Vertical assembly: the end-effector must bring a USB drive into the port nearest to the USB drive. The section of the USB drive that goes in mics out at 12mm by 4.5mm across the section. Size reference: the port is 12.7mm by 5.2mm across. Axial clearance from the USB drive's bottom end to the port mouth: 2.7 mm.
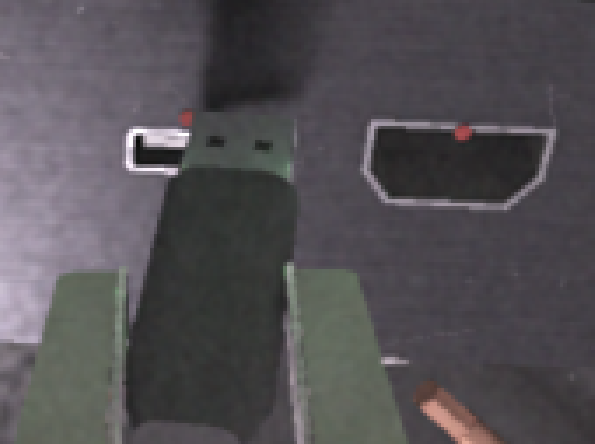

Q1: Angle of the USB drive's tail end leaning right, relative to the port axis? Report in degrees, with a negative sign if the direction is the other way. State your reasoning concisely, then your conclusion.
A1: Tip at (245, 128)
30 mm back along its center line: (211, 313)
If it were straight, that would be at (255, 316)
The difference has a component of 43.6 px left
At about 10.07 px/mm, that's 43.6 / 10.07 = 4.3 mm
Its tail end leans asin(4.3 / 30) = 8° that way, so its tip points right
Answer: -8
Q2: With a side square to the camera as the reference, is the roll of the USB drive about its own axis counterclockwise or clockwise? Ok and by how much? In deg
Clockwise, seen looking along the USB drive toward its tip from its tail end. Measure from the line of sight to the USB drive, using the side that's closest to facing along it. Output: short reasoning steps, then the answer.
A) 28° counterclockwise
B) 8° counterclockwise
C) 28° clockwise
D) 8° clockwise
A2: Across its tip, its midline runs from (194, 124) to (297, 132)
Square to the camera, that would run from (194, 119) to (296, 137)
So it's rolled about 8° counterclockwise
Answer: B
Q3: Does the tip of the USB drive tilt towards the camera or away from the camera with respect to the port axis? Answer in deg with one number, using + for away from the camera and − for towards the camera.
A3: 0
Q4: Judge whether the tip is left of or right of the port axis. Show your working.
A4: Tip at (245, 128), port at (185, 152)
Gap along the axis ≈ 2.7 mm
Pushed straight in, it lands at (244, 114)
Its miss has a component of 60.4 px right
Scale that way ≈ 8.46 px/mm
Offset = 60.4 / 8.46 = 7.1 mm
Answer: right
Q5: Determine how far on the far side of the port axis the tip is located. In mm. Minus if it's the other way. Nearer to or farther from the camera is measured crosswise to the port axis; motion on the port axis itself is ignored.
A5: -5.6
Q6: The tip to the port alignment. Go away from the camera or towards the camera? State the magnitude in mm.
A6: 5.6 mm away
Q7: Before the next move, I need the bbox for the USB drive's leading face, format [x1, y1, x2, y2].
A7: [193, 109, 297, 147]
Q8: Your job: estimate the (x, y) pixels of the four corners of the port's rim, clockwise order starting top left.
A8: (132, 132), (240, 138), (236, 171), (131, 166)
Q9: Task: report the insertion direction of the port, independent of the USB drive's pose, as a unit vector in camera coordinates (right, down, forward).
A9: [0.00, -0.59, 0.81]
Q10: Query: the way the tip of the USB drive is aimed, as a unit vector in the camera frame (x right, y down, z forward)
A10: [0.15, -0.58, 0.80]
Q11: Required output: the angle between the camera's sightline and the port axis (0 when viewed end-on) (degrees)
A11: 39
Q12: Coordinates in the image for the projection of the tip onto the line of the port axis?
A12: (185, 167)
